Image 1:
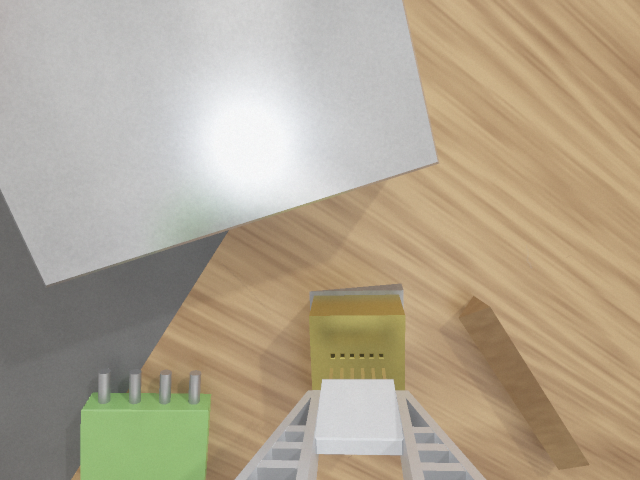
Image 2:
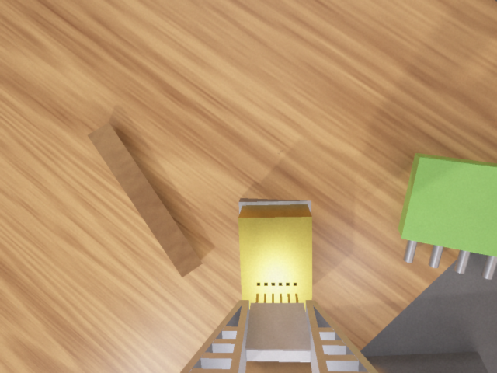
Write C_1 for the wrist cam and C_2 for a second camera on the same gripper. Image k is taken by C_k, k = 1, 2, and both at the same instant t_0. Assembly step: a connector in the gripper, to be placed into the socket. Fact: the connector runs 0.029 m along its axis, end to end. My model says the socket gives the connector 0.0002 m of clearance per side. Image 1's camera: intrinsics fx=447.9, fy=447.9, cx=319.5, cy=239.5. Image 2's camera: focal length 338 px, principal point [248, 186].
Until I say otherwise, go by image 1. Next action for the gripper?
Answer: It's lined up and straight, so push it straight in.
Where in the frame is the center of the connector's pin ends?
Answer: [357, 369]
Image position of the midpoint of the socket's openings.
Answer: [356, 356]
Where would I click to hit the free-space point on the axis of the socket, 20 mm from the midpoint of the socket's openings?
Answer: [357, 398]
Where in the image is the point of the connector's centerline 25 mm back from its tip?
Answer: [358, 433]
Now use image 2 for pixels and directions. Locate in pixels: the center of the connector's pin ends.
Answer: [276, 294]
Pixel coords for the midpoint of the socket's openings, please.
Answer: [276, 284]
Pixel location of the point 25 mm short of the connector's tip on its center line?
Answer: [278, 345]
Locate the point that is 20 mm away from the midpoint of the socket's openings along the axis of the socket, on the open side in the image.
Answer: [277, 318]
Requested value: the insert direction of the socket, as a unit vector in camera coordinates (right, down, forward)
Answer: [0.07, -0.22, 0.97]
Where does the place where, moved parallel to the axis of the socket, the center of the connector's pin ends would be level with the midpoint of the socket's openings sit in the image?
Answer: [276, 283]
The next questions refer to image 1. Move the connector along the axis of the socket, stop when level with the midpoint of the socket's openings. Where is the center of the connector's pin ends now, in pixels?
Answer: [357, 356]
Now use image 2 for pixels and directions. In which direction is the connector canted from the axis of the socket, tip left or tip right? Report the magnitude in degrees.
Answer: 0°
